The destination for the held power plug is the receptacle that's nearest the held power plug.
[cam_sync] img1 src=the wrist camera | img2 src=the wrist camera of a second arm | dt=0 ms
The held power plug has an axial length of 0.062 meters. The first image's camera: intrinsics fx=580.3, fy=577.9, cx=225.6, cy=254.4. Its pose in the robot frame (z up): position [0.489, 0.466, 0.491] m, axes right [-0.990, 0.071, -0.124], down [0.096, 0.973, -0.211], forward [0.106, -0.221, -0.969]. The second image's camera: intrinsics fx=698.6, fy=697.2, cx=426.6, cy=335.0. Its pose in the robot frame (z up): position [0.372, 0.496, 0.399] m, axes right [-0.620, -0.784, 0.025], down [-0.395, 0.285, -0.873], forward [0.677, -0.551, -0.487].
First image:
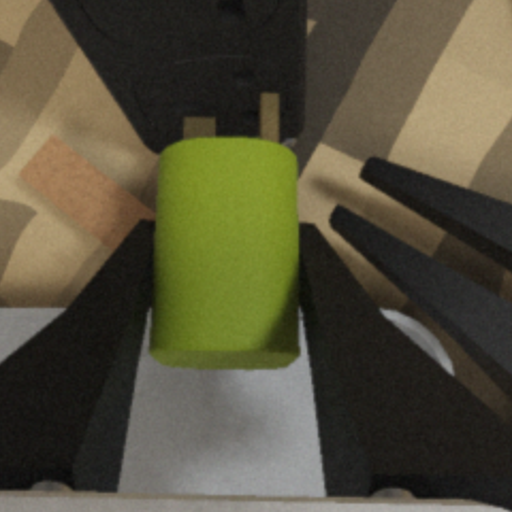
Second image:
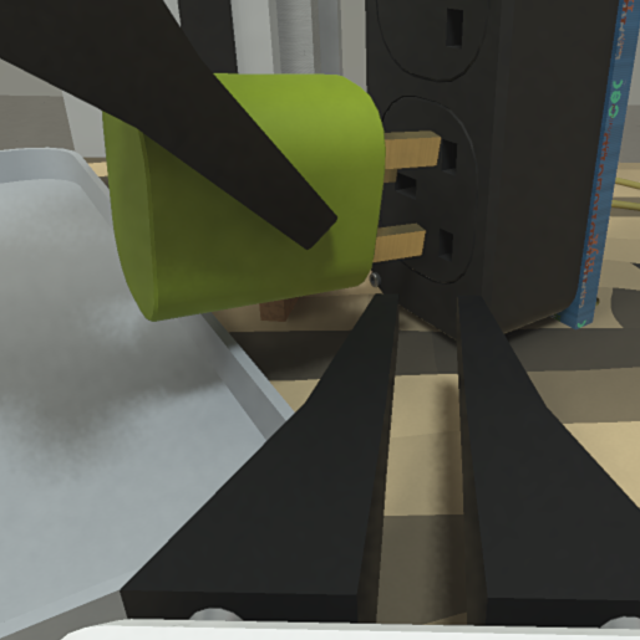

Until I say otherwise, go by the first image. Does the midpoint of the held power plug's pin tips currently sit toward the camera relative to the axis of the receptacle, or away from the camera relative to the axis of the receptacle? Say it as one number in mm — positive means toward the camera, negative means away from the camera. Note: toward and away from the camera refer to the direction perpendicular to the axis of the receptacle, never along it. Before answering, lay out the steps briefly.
The first image: tip at (229, 120), receptacle at (213, 103)
The second image: tip at (406, 179), receptacle at (423, 192)
Let g be the gap along the axis, d the offset away from the first image's camera, and s the offset to the right in the first image
s ≈ 3.7 mm
In the first image it looks 4.7 mm out along the axis: 0.89 g + 0.46 d - 0.01 s = 4.7
In the second image it looks -3.9 mm across the axis (down is positive): 0.89 d + 0.46 s = -3.9
Solving: g = 8.6 mm, d = -6.3 mm
Answer: +6.3

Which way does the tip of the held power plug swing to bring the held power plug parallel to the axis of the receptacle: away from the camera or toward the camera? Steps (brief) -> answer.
If it were straight, the held power plug would be seen about 64° from end-on
It's seen about 61° from end-on
Its rear end leans 64 - 61 = 3° toward the camera, so its tip points away from the camera
Answer: Toward

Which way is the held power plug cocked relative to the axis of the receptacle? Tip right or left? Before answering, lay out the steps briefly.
Tip at (229, 120)
50 mm back along its center line: (225, 309)
If it were straight, that would be at (244, 310)
The difference has a component of 18.5 px left
At about 4.18 px/mm, that's 18.5 / 4.18 = 4.4 mm
Its rear end leans asin(4.4 / 50) = 5° that way, so its tip points right
Answer: Right

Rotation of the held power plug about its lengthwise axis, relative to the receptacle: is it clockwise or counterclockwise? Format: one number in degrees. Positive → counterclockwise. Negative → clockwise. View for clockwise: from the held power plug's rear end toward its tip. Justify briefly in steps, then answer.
Across its tip, its midline runs from (184, 119) to (273, 121)
Matched to the receptacle, that would run from (185, 122) to (273, 118)
So it's rolled about 8° clockwise
Answer: -8
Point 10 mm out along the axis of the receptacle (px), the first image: (216, 136)
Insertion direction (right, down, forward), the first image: [-0.07, -0.97, 0.22]
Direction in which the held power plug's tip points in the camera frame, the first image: [0.02, -0.96, 0.28]
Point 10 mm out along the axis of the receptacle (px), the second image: (390, 199)
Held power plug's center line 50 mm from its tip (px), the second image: (192, 197)
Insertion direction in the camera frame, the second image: [0.78, -0.29, 0.55]
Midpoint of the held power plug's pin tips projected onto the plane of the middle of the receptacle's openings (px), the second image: (434, 173)
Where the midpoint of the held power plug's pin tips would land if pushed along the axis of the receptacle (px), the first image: (226, 90)

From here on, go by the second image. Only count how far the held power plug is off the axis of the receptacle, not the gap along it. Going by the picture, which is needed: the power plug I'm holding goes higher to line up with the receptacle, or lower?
lower

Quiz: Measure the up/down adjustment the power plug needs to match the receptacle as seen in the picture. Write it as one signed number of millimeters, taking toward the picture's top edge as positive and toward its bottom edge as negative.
-4.0 mm

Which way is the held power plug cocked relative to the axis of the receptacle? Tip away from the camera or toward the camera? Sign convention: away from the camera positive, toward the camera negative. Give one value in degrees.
-3

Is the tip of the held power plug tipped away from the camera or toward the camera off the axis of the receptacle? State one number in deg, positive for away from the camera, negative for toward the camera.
-3
